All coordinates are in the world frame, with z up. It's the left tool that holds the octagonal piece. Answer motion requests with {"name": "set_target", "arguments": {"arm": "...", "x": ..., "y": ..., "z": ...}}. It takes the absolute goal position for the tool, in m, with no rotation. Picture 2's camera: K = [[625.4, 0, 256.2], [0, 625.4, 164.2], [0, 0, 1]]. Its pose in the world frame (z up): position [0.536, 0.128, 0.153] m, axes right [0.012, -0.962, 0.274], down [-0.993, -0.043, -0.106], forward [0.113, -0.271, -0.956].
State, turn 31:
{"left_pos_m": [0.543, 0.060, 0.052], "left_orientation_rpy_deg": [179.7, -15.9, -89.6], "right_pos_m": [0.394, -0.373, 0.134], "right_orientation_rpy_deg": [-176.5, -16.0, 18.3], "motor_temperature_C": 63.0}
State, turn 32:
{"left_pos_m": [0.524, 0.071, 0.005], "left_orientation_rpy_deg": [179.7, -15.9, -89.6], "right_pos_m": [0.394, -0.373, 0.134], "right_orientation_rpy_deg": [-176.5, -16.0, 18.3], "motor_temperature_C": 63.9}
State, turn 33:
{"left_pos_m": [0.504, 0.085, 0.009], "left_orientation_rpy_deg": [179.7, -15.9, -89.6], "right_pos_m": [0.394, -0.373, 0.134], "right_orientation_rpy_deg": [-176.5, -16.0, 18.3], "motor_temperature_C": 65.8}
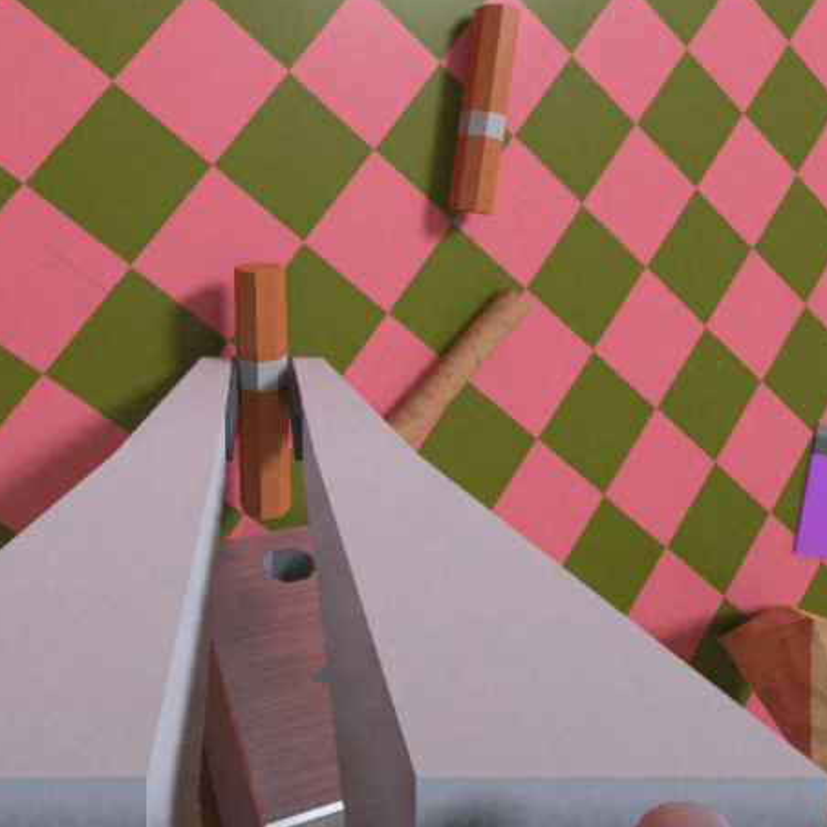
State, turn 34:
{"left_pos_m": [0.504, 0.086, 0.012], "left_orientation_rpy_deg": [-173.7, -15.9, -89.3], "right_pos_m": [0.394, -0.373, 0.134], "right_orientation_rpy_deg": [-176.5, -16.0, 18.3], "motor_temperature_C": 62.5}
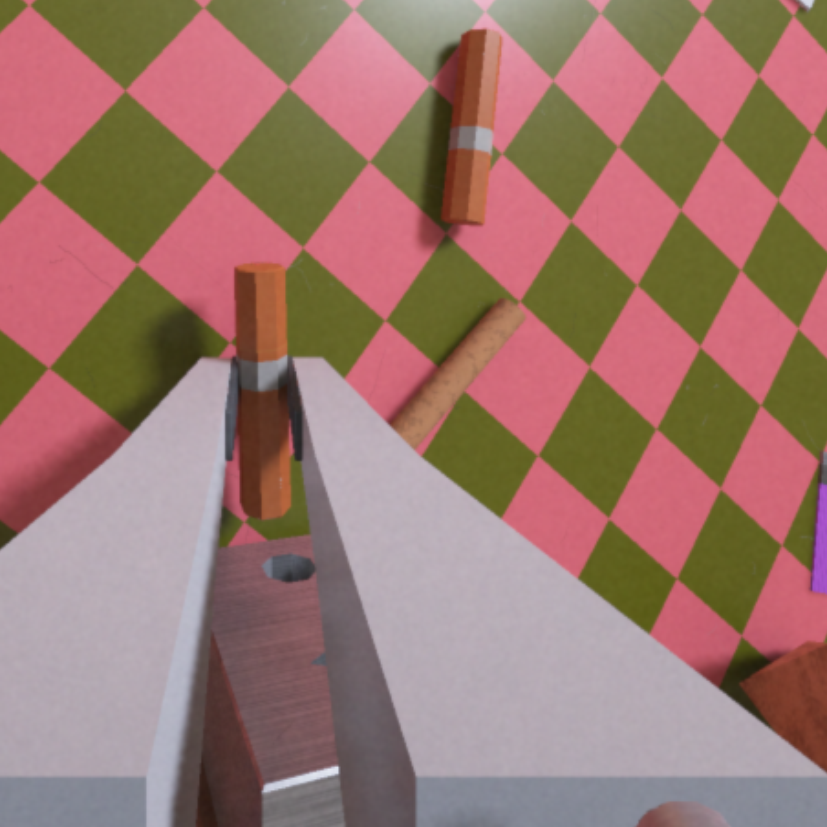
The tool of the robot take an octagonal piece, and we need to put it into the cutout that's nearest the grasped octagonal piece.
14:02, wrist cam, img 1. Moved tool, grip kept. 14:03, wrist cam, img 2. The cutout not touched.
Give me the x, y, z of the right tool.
[0.394, -0.373, 0.134]
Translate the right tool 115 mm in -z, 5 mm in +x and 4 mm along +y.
{"name": "set_target", "arguments": {"arm": "right", "x": 0.399, "y": -0.369, "z": 0.019}}
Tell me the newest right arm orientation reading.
[-176.5, -16.0, 18.3]
